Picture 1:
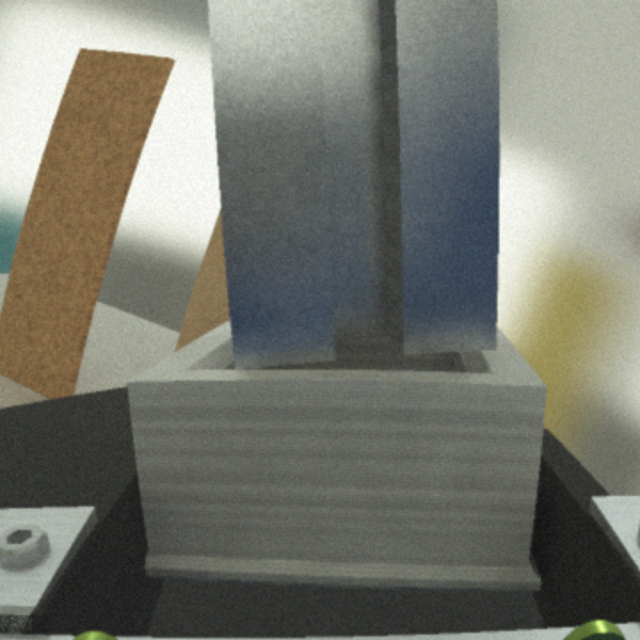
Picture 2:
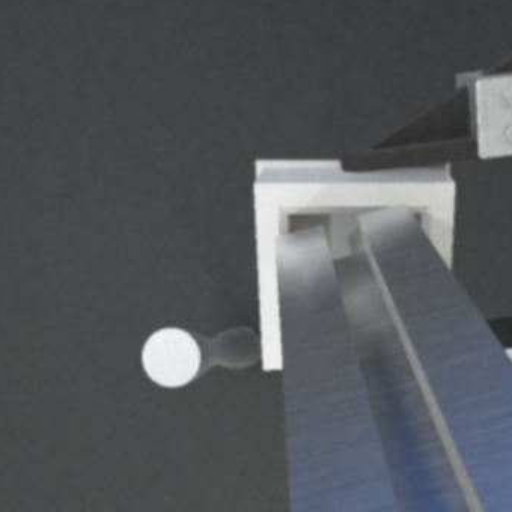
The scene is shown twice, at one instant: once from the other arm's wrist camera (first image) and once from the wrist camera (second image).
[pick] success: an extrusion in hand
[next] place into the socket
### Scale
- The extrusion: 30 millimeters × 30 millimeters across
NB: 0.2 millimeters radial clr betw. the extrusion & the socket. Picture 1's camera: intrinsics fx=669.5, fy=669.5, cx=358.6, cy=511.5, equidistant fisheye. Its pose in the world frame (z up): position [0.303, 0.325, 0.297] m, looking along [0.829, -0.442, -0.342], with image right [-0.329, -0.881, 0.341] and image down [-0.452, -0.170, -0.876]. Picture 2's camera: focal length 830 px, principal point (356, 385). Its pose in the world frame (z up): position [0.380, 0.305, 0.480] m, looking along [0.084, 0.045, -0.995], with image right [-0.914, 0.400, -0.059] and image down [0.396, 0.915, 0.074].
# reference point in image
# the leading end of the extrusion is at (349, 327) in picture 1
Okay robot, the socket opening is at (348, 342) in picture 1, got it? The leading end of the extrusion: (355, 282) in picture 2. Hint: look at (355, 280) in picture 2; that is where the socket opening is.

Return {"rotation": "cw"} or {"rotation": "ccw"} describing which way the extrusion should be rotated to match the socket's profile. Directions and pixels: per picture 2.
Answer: {"rotation": "cw"}

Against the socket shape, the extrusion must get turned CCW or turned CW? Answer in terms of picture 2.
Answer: CW

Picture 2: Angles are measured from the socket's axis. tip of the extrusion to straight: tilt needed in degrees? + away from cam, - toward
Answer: +2°

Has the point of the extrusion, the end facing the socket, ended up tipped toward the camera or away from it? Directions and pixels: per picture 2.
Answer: Toward the camera

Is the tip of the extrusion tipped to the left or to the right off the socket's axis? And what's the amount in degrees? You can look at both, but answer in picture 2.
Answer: 5° left
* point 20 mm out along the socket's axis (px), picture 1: (348, 192)
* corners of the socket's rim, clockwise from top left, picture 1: (206, 366), (261, 325), (455, 327), (473, 369)
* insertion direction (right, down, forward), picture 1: [0.00, 0.91, 0.42]
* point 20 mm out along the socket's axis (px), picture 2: (356, 308)
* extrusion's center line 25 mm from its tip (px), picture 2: (368, 321)
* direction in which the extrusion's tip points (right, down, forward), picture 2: [-0.11, -0.43, 0.90]
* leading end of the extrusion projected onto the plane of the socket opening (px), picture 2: (355, 280)
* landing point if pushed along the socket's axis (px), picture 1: (349, 342)

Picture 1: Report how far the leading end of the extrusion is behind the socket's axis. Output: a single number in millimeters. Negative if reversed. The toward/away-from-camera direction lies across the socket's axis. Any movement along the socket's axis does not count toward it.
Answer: 0
